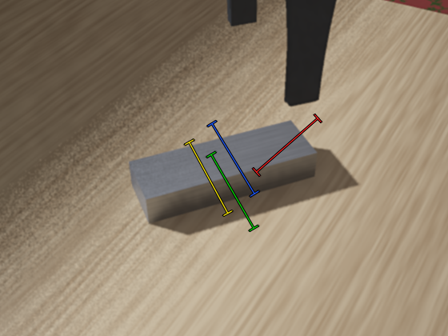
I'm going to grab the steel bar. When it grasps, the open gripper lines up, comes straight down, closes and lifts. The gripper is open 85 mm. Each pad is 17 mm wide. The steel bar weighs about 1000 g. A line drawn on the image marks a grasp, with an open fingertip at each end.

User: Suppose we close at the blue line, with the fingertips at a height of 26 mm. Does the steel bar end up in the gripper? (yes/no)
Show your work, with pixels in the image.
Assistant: Open fingertips: (211, 123) and (254, 193)
Way in: clear.
Between the pads: nothing. They close 3 mm short of it.
Answer: no
